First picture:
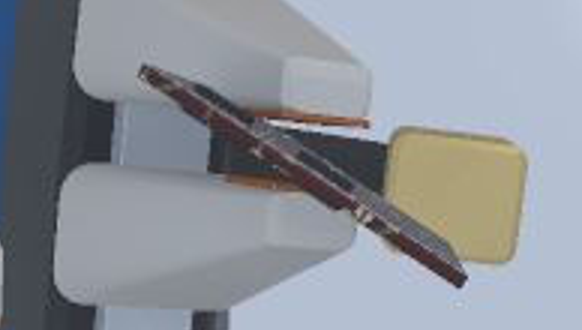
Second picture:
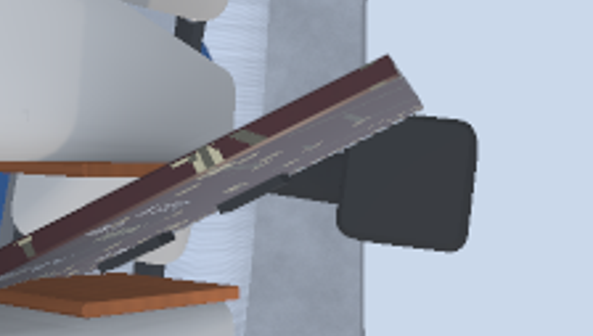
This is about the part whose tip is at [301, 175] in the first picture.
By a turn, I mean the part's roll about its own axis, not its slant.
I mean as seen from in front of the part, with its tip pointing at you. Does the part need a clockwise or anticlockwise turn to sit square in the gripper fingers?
Anticlockwise
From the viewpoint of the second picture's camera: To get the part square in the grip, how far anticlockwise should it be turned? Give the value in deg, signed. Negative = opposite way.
-27.3
